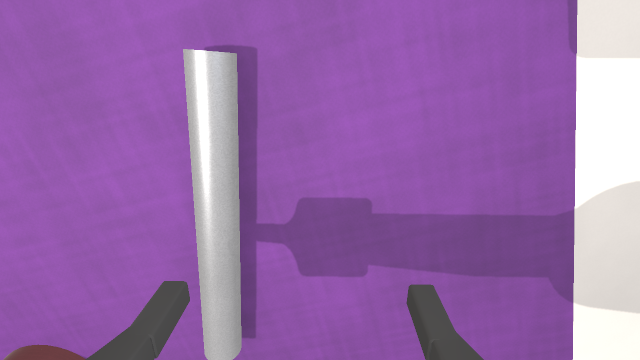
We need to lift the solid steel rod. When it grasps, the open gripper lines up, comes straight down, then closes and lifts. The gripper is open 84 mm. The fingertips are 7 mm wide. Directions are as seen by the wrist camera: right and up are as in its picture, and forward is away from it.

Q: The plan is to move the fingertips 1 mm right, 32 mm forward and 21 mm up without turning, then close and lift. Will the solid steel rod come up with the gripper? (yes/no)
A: no

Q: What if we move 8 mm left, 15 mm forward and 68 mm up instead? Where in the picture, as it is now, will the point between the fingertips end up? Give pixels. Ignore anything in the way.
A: (281, 122)

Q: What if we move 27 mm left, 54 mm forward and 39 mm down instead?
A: (255, 327)
